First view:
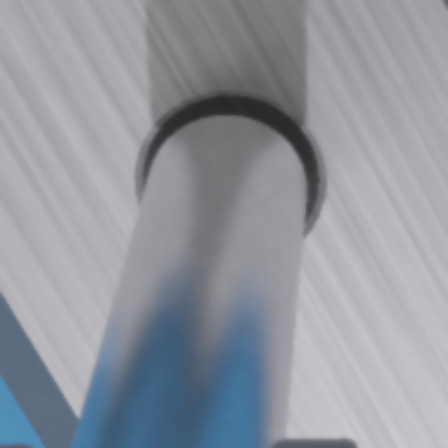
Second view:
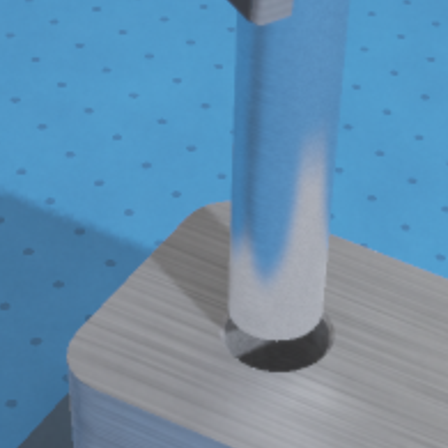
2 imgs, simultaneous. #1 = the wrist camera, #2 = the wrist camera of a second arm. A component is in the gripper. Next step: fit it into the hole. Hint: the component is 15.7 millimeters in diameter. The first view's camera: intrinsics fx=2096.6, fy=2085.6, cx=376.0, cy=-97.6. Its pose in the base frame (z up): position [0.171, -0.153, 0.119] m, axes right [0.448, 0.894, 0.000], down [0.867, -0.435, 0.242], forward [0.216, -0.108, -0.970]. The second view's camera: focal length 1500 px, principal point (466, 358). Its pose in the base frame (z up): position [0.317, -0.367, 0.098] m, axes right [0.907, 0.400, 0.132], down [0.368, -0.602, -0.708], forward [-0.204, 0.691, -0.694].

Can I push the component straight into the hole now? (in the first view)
Not yet. Move the component 1 mm farther from the camera. Then push it straight in.
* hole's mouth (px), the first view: (230, 181)
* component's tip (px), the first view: (227, 190)
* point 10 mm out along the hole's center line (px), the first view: (223, 219)
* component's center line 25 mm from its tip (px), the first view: (207, 297)
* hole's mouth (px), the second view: (277, 331)
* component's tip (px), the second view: (275, 307)
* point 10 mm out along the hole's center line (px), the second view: (279, 287)
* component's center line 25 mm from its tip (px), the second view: (282, 190)
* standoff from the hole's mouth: 5 mm
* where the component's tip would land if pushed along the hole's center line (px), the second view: (274, 328)
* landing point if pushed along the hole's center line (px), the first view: (230, 172)
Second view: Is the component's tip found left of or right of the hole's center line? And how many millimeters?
1 mm left
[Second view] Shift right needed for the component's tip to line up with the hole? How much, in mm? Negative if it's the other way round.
1
